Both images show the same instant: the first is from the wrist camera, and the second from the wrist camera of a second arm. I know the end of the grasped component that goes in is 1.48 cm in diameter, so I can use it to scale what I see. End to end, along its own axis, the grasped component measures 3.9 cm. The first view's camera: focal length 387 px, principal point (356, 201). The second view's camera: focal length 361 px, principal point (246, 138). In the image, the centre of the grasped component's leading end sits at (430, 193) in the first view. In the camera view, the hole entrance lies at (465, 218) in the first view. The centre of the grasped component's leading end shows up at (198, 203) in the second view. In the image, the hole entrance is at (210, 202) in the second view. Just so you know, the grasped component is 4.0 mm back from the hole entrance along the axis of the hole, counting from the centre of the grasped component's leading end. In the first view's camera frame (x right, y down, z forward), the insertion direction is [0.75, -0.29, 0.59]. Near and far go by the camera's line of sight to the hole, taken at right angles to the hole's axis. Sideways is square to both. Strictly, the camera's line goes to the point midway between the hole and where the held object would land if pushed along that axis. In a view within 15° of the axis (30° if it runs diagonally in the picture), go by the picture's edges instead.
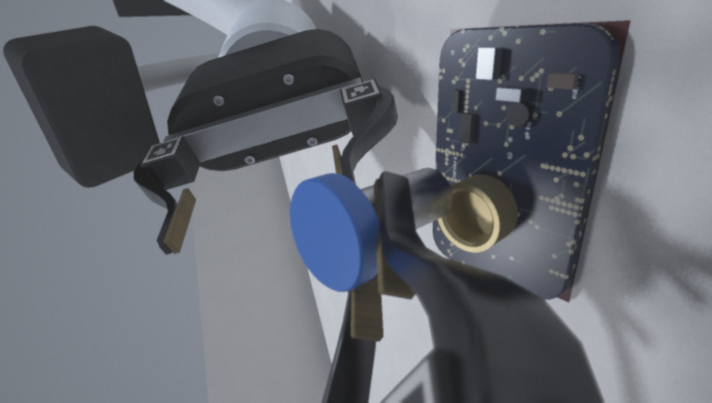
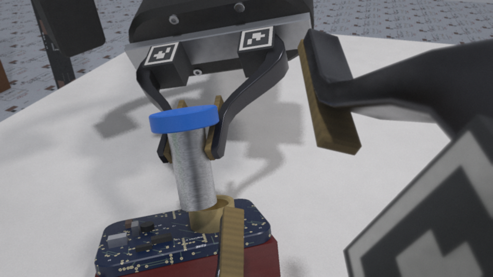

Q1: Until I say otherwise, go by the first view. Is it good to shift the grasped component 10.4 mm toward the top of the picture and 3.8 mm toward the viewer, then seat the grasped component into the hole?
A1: No. That move goes the wrong way. Shift the grasped component 10.4 mm toward the bottom of the picture and 3.8 mm toward the viewer. Then guide it straight in.
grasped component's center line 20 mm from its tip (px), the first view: (380, 213)
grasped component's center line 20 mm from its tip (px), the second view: (190, 156)
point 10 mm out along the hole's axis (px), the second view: (208, 181)
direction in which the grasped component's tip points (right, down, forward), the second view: [0.14, 0.97, 0.18]
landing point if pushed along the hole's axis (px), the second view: (200, 213)
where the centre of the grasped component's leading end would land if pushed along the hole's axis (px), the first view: (439, 189)

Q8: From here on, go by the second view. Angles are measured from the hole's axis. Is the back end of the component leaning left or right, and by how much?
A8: Left, 2°
